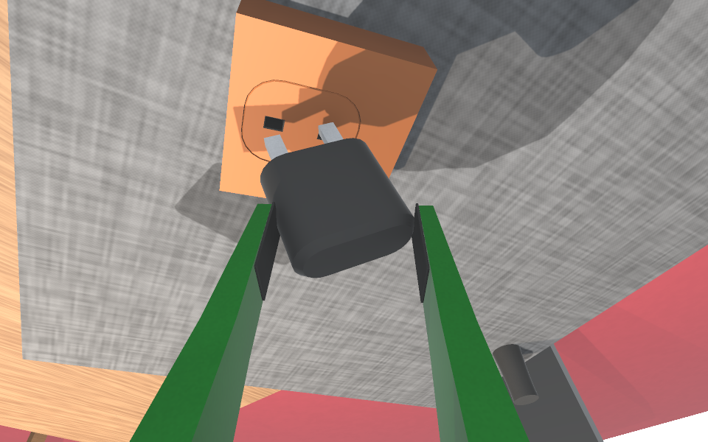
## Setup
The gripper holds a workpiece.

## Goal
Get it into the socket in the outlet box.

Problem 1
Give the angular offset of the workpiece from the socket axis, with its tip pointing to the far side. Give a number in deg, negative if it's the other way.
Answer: -7

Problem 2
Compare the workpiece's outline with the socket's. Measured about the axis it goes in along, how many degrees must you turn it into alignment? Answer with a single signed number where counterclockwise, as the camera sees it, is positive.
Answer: -17 degrees

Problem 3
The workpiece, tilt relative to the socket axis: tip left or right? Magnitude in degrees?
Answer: 18 degrees left

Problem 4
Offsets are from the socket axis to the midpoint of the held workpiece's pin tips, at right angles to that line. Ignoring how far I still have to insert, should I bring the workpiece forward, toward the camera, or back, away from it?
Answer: I should bring it back.

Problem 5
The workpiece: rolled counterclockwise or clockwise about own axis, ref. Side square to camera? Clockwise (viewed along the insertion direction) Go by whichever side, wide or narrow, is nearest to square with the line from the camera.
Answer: clockwise

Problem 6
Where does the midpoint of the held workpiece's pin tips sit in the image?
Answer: (299, 133)

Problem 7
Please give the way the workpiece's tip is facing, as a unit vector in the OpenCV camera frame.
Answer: [-0.39, -0.74, 0.55]

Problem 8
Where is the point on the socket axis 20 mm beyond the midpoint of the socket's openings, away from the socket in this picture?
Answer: (301, 157)

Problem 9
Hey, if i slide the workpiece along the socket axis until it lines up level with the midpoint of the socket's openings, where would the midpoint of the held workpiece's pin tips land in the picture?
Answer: (299, 127)

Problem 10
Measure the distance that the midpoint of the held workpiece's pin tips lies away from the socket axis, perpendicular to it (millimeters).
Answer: 1.4
